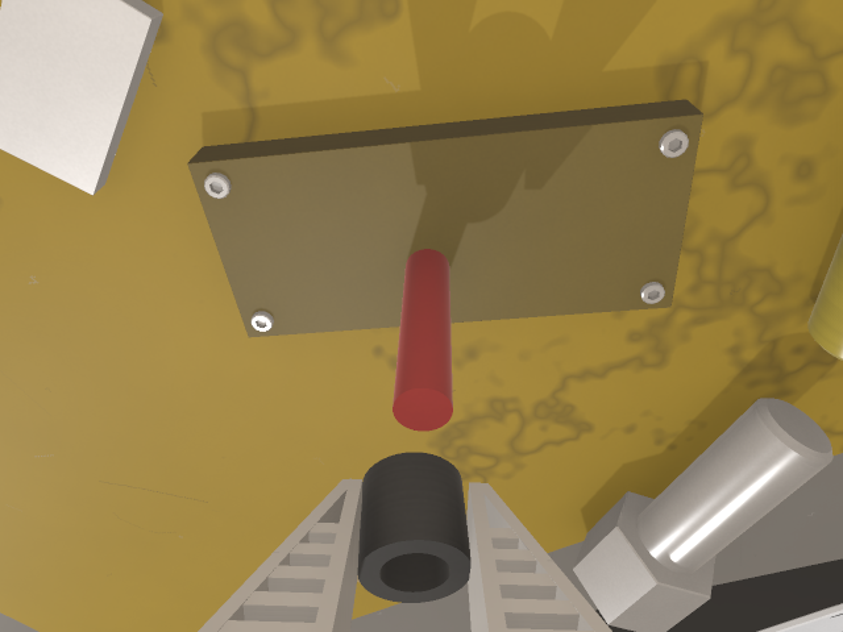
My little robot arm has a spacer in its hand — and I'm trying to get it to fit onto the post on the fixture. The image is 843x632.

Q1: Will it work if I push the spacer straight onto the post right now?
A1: Not yet. Tilt the spacer's back end 4° left, pivoting on its leading end. Move the spacer 1 mm right and 16 mm toward the camera. Then guide it straight on.
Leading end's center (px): [412, 484]
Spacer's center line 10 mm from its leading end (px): [413, 530]
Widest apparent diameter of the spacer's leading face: 99 px
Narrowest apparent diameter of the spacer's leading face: 63 px
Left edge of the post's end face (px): [392, 409]
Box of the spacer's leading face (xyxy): [362, 450, 461, 514]
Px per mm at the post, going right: 5.6
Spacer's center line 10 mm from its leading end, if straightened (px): [410, 530]
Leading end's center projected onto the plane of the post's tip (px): [412, 470]
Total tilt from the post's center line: 4°
